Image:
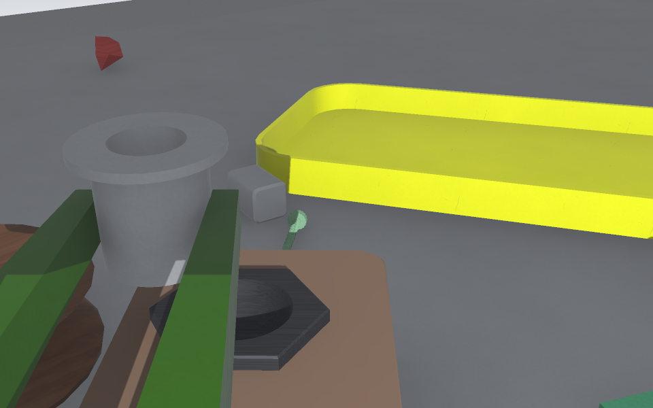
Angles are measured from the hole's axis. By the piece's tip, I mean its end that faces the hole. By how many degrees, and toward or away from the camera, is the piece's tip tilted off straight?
2 degrees, away from the camera.

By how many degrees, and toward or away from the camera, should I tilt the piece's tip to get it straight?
2 degrees, toward the camera.

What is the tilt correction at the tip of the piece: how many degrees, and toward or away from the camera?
2° toward the camera

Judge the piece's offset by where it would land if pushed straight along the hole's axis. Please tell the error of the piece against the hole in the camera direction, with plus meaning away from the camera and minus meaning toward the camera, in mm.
+4.7 mm

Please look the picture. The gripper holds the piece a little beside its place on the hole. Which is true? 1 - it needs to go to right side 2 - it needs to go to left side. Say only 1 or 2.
1

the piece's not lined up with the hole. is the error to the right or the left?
to the left

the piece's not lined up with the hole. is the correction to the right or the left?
to the right
